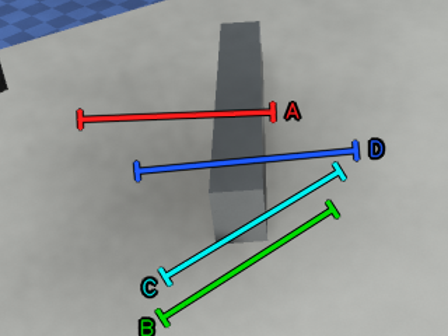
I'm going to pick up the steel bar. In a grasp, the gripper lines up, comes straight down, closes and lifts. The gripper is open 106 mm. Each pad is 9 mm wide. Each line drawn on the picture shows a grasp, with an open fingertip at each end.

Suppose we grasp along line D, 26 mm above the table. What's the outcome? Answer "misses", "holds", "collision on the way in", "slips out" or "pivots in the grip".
pivots in the grip
